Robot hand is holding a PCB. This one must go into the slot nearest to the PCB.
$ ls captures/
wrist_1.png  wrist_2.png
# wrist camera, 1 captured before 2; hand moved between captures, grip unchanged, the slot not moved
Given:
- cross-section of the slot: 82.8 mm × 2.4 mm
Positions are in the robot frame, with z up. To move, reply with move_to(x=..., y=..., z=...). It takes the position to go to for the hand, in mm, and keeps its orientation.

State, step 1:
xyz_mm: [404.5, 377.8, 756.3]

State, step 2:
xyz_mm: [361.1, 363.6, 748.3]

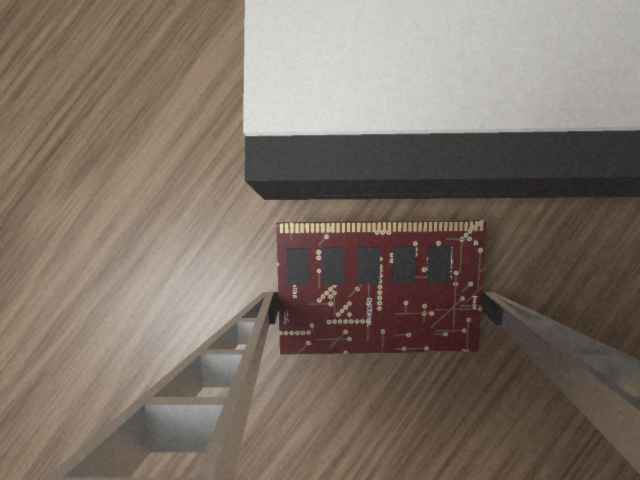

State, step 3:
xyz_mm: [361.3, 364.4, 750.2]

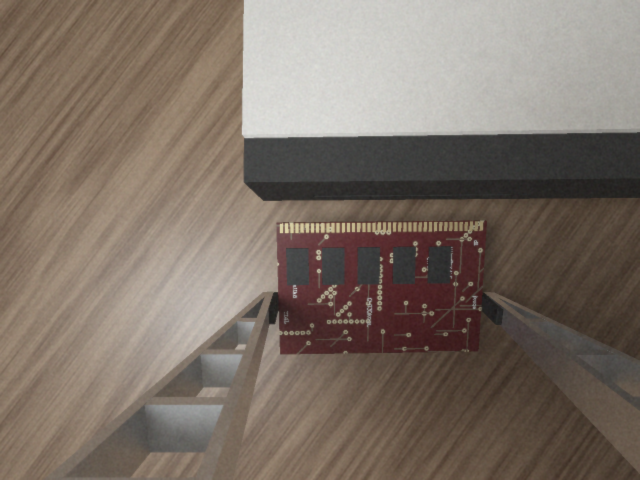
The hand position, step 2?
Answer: [361.1, 363.6, 748.3]

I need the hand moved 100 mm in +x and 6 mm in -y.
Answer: move_to(x=461.3, y=358.4, z=750.2)
